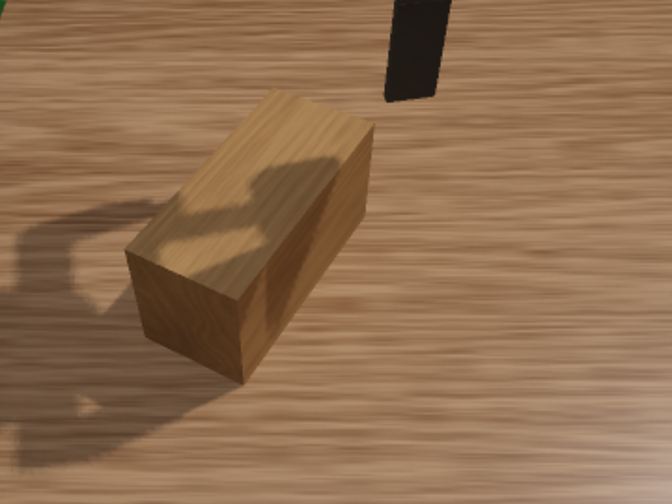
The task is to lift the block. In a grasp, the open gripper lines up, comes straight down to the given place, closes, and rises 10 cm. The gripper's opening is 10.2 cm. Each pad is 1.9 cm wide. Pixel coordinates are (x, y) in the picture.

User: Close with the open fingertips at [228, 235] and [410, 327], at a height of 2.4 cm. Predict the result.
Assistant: A finger hits the block on the way in.
